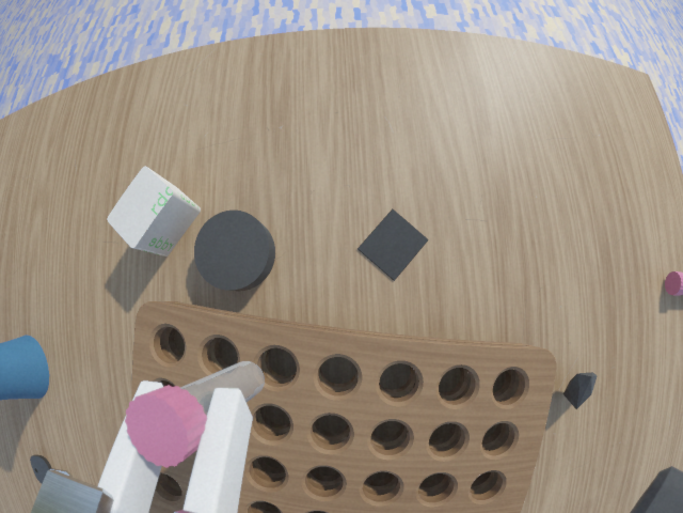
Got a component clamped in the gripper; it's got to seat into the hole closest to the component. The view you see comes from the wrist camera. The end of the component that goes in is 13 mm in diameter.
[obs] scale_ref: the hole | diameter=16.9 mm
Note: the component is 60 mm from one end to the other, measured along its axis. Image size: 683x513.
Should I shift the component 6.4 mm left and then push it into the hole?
No. That move goes the wrong way. Tilt the component's tail end 3 degrees right, pivoting on its tip. Move the component 6.4 mm right. Then guide it straight in.

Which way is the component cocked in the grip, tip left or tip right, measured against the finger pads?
Right

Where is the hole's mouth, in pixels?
[275, 368]

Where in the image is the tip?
[248, 378]

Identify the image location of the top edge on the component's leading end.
[248, 362]

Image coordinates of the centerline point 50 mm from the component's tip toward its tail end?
[178, 418]

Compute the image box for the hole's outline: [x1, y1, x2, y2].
[256, 348, 296, 388]

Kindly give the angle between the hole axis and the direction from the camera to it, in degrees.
17 degrees

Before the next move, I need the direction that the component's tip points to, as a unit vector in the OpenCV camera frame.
[0.06, 0.15, 0.99]

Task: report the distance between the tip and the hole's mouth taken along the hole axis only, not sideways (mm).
18.5 mm

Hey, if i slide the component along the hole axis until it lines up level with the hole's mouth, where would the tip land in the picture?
[260, 368]

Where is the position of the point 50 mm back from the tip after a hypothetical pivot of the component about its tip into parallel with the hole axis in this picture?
[188, 424]

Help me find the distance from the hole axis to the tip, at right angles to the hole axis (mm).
6.4 mm
